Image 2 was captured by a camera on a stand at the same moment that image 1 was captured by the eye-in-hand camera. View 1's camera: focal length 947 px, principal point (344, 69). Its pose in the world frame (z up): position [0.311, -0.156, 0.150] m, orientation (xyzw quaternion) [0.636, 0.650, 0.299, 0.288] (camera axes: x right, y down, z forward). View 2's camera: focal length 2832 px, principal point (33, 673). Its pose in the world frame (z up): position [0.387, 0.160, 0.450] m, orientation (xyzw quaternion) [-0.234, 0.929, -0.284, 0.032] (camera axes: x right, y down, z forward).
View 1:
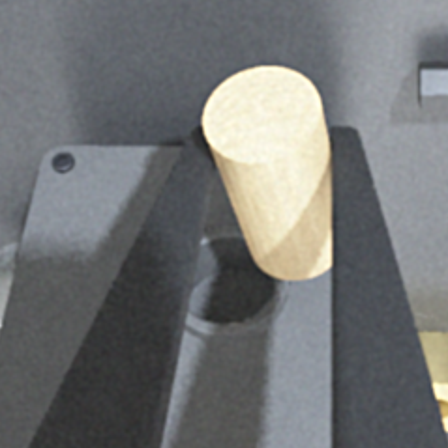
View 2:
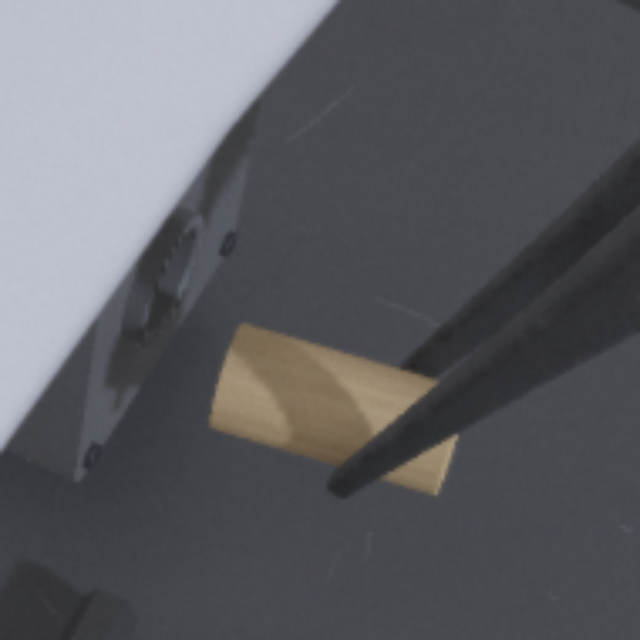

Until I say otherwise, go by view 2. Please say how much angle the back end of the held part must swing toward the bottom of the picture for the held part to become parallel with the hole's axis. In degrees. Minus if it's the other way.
7

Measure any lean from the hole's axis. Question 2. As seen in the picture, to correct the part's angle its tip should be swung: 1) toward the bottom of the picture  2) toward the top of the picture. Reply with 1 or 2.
2

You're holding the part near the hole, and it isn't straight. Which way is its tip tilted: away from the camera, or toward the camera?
toward

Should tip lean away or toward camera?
away

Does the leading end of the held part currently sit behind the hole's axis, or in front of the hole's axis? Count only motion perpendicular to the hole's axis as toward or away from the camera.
in front

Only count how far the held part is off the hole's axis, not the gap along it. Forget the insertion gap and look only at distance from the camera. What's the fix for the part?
Move it away from the camera.
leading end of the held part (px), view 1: (297, 235)
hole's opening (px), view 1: (227, 277)
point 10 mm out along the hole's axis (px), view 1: (223, 253)
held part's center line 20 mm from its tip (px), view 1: (282, 183)
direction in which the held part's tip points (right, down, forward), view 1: [0.10, 0.62, 0.78]
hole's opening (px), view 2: (173, 281)
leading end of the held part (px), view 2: (227, 375)
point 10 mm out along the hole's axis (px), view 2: (221, 302)
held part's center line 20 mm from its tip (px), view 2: (332, 407)
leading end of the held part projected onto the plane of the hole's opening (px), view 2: (137, 336)
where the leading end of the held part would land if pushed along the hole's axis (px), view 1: (298, 279)
